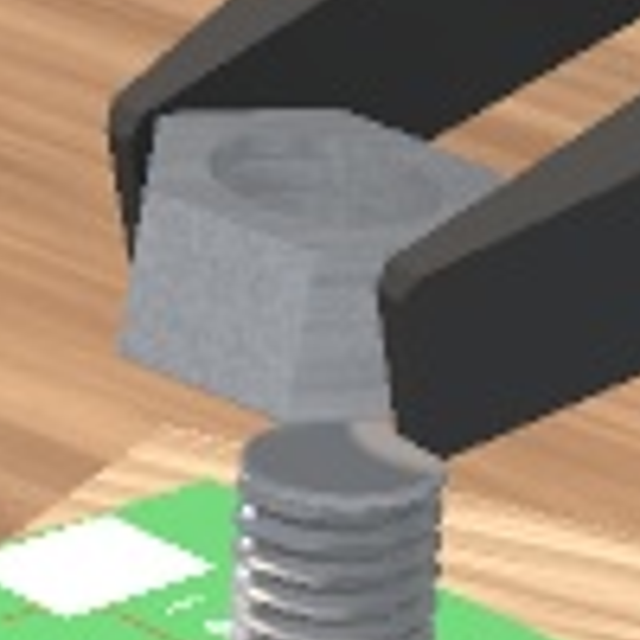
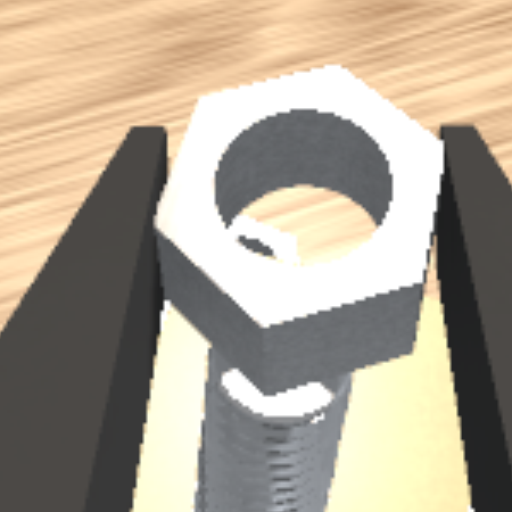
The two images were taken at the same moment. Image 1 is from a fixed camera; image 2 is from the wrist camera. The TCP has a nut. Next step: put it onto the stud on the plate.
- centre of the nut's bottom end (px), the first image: (293, 348)
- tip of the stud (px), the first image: (341, 456)
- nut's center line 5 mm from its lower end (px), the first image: (312, 249)
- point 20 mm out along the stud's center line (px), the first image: (365, 50)
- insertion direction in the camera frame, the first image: [0.00, 0.89, 0.45]
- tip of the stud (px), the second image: (282, 348)
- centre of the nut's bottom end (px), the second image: (303, 259)
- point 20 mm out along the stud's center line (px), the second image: (312, 145)
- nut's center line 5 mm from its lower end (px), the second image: (303, 215)
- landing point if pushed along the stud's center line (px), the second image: (295, 312)
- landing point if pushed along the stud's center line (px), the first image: (287, 463)
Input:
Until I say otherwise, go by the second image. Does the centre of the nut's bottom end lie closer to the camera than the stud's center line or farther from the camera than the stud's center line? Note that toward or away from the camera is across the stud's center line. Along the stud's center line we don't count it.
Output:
farther
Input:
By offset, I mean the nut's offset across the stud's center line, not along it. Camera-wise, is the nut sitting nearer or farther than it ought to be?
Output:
farther
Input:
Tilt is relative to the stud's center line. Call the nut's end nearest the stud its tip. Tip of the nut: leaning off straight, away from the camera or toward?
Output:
Away
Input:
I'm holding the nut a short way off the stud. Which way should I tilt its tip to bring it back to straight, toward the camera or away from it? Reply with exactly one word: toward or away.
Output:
toward
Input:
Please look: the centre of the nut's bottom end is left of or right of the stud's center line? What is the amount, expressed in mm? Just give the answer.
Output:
right, 0.5 mm
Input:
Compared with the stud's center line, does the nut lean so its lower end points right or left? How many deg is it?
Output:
right, 5 degrees
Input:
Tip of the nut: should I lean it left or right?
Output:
Left.
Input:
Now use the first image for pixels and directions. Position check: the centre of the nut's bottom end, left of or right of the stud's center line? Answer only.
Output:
left
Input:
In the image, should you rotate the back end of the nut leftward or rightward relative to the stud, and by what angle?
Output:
Leftward, 7°
